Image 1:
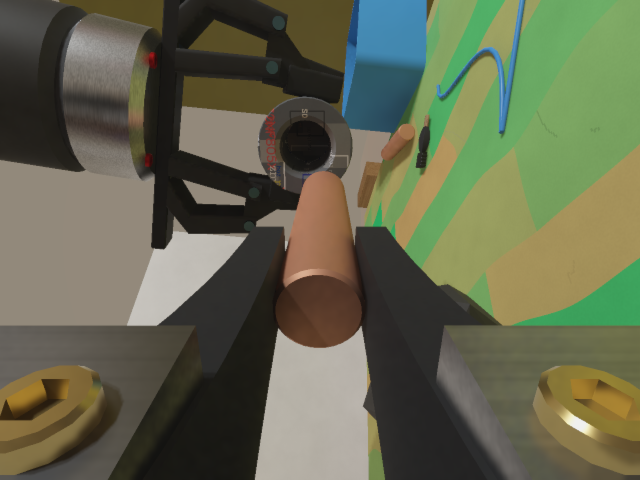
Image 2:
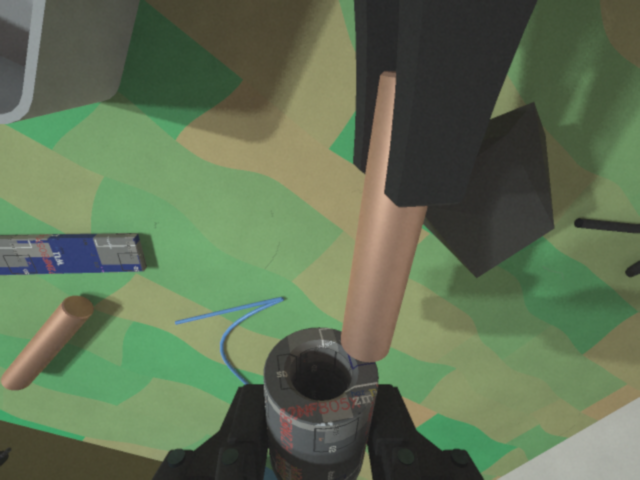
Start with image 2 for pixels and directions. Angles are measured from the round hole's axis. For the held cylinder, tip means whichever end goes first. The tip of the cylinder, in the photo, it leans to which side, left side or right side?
left

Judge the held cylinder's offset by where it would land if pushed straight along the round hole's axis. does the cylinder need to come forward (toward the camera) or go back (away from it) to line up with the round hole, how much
forward, 12.0 mm

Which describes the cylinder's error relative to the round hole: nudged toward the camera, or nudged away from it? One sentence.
It's nudged away from the camera.

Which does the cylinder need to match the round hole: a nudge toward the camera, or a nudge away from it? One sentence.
It needs a nudge toward the camera.

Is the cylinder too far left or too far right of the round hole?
right
